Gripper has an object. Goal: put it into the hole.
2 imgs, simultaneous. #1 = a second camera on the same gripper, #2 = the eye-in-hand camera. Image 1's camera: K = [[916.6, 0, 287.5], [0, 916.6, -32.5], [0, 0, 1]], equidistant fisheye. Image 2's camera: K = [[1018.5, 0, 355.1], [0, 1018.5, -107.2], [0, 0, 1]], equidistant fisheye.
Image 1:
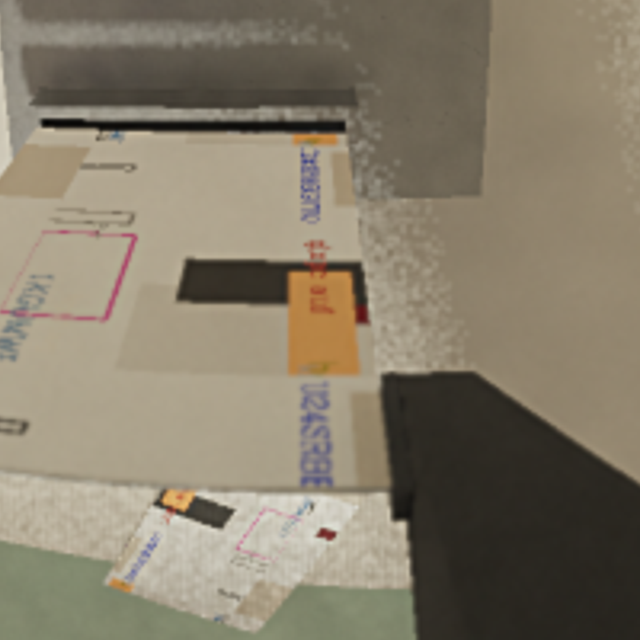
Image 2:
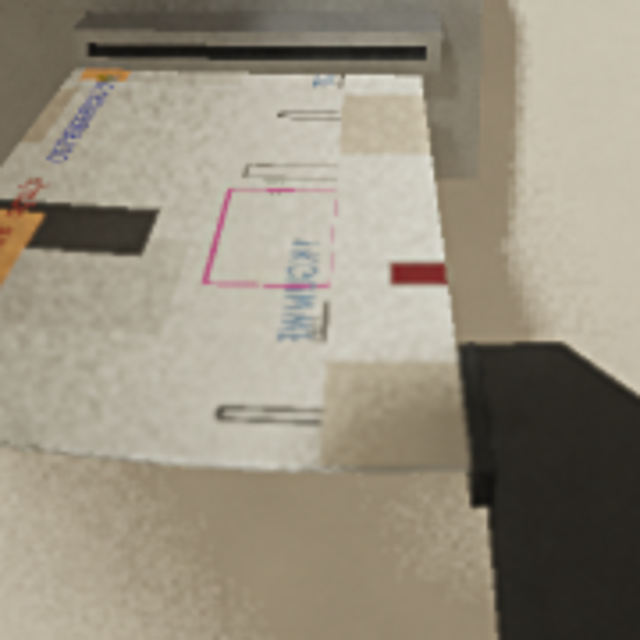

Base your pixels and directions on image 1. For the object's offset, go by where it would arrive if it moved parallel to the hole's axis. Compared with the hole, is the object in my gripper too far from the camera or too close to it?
It's too close to the camera.
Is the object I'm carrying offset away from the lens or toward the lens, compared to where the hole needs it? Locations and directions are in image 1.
It's offset toward the lens.
